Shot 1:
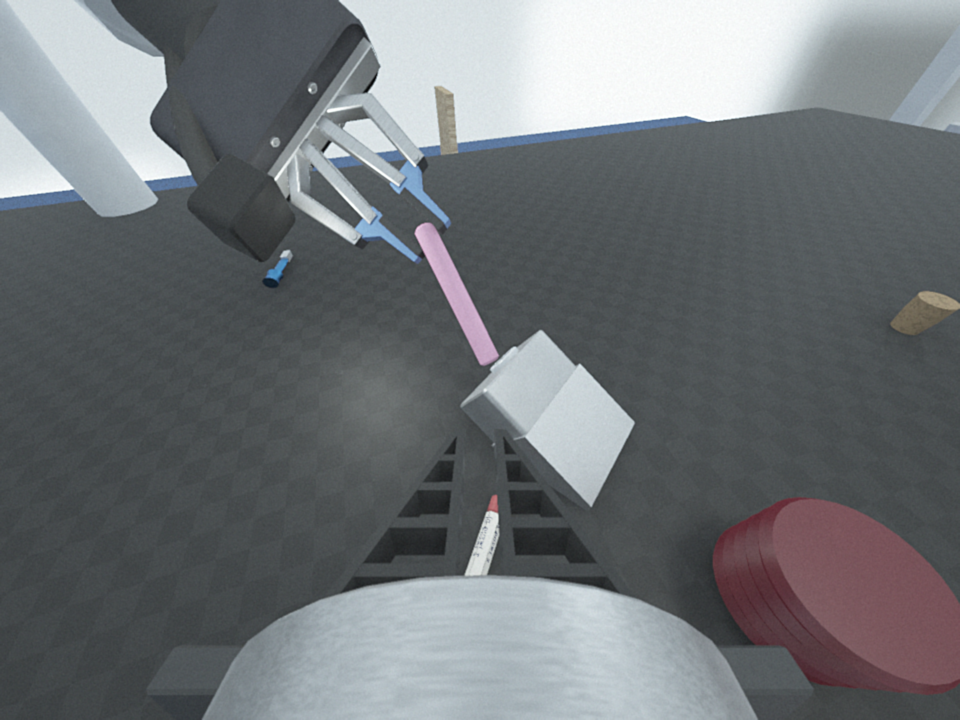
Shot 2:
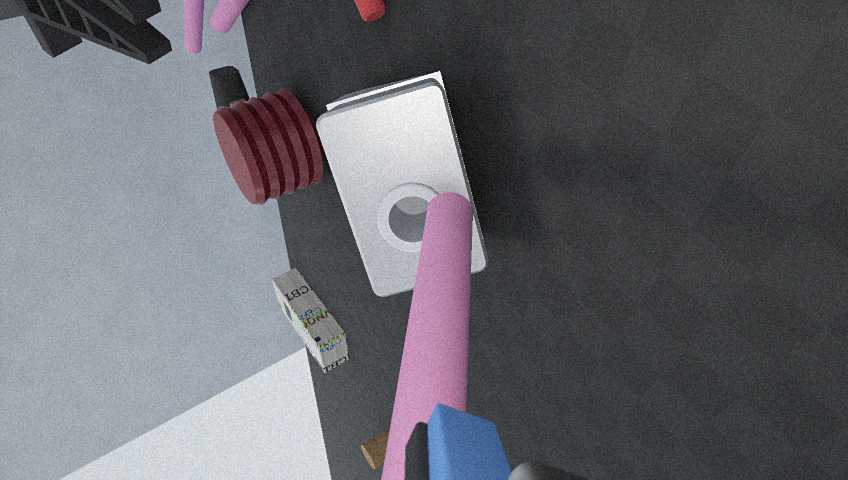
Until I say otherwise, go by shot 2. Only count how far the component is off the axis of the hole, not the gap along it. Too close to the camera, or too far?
Too close.
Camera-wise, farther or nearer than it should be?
Nearer
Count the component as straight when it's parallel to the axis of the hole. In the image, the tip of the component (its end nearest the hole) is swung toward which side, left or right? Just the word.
right
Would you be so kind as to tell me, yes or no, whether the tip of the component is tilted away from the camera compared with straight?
No
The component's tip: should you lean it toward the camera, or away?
away
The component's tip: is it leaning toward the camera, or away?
toward
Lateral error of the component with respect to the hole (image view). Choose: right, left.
Right
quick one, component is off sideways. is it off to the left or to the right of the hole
to the right
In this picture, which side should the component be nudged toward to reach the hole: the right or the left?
It should be nudged toward the left.
